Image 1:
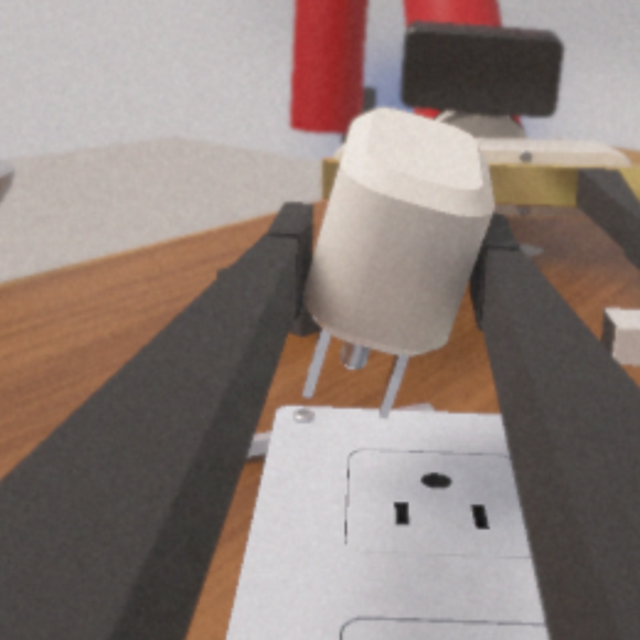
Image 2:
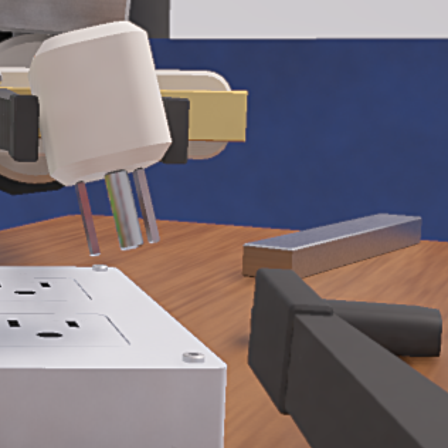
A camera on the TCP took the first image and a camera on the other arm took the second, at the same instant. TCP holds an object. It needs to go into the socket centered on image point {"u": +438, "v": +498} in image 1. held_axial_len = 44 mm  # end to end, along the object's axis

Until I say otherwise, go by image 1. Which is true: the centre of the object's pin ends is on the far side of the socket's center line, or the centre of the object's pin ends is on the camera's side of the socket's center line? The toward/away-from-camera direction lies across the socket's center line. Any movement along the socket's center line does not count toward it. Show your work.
Image 1: bottom at [348, 381], socket at [438, 498]
Image 2: bottom at [128, 248], socket at [46, 328]
Let g be the gap along the axis, d the offset away from image 1's camera, and s the offset to the right in image 1
s ≈ -16.2 mm
In image 1 it looks 17.3 mm out along the axis: 0.87 g + 0.49 d + 0.03 s = 17.3
In image 2 it looks 16.9 mm out along the axis: 0.98 g - 0.21 d - 0.02 s = 16.9
Solving: g = 17.9 mm, d = 4.5 mm
So: far side
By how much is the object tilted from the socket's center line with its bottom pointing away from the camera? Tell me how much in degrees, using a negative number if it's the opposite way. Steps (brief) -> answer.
If it were straight, the object would be seen about 67° from end-on
It's seen about 58° from end-on
Its rear end leans 67 - 58 = 9° towards the camera, so its bottom points away from the camera
So: 9
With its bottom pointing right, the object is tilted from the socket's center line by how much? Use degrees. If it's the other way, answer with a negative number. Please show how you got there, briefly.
Bottom at [348, 381]
30 mm back along its center line: [399, 224]
If it were straight, that would be at [357, 208]
The difference has a component of 43.6 px right
At about 6.23 px/mm, that's 43.6 / 6.23 = 7.0 mm
Its rear end leans asin(7.0 / 30) = 13° that way, so its bottom points left
So: -13
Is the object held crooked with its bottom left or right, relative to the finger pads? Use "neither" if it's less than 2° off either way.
left
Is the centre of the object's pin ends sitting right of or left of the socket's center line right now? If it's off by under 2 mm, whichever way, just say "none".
left
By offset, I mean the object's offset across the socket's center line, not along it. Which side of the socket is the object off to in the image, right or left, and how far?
Left, 16.2 mm
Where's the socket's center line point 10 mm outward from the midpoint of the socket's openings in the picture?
[442, 443]
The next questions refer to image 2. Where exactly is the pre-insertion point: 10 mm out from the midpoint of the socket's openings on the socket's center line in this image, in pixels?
[47, 282]
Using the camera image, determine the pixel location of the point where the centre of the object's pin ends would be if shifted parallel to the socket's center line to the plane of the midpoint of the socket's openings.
[125, 334]
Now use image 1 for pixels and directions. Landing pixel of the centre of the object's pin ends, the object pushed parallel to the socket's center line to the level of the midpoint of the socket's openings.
[344, 479]
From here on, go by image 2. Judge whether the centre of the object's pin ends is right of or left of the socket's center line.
right
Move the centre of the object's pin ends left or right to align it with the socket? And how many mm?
left, 16.6 mm
